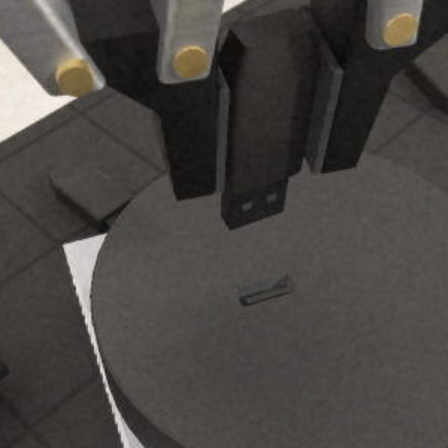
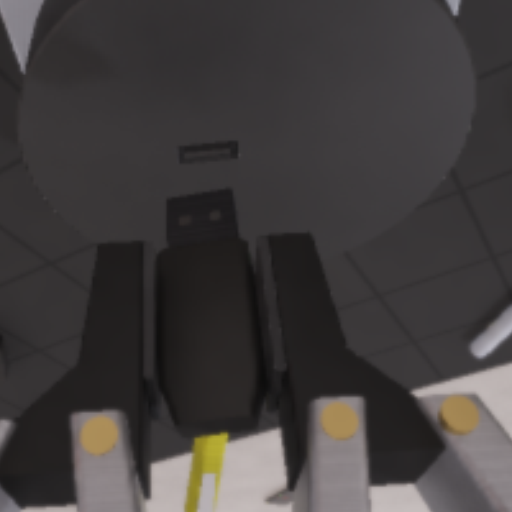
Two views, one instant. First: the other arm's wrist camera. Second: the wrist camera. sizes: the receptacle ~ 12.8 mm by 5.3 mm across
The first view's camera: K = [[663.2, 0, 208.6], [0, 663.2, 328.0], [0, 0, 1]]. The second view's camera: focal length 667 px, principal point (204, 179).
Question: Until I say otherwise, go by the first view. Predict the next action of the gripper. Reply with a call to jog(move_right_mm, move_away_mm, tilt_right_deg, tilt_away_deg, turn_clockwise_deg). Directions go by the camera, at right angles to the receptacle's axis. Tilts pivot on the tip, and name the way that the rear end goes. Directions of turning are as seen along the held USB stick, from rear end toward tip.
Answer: jog(4.2, -4.9, -1, 2, 6)
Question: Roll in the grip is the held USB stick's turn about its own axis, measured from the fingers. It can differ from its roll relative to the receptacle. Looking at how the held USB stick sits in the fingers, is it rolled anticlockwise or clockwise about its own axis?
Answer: Anticlockwise
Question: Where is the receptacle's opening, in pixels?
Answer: (265, 289)
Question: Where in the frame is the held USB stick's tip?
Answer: (251, 214)
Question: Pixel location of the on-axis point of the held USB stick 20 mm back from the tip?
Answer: (259, 136)
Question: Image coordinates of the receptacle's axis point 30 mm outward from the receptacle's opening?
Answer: (276, 188)
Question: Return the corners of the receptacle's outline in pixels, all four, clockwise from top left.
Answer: (233, 288), (287, 273), (297, 291), (242, 307)
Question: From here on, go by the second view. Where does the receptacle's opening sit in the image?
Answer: (207, 152)
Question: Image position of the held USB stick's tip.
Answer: (200, 200)
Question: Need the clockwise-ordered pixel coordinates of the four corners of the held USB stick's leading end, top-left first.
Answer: (165, 197), (231, 186), (235, 202), (171, 212)
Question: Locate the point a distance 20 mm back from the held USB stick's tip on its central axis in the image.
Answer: (207, 297)
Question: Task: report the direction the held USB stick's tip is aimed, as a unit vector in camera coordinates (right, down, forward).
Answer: [-0.06, -0.76, 0.64]
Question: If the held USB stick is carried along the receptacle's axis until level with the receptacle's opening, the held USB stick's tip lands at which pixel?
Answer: (196, 131)
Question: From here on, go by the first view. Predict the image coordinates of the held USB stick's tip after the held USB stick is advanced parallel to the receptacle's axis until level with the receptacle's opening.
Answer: (248, 270)
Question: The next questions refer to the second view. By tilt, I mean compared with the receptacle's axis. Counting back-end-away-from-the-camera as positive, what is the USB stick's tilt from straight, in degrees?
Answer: 2.6 degrees
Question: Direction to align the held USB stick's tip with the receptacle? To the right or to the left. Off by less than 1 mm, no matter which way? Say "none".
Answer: Right
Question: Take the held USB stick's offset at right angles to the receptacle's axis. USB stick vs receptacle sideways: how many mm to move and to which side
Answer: 1.9 mm, right
